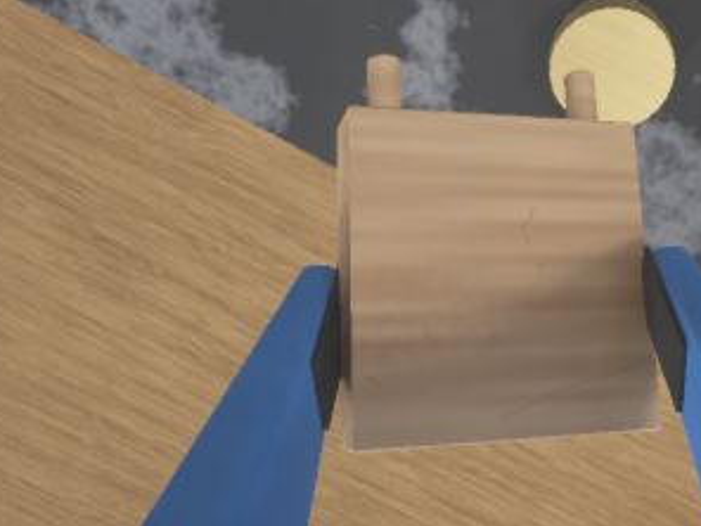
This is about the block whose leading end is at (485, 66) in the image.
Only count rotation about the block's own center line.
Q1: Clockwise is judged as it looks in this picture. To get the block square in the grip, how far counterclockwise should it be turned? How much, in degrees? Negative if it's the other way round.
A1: +20

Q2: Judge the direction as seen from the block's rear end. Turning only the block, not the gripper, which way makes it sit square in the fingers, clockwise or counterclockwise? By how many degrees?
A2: counterclockwise, 20°

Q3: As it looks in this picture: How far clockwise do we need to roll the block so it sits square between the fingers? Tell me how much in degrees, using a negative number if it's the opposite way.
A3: -20

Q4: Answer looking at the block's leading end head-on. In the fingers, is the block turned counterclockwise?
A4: yes

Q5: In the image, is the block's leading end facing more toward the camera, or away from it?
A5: away
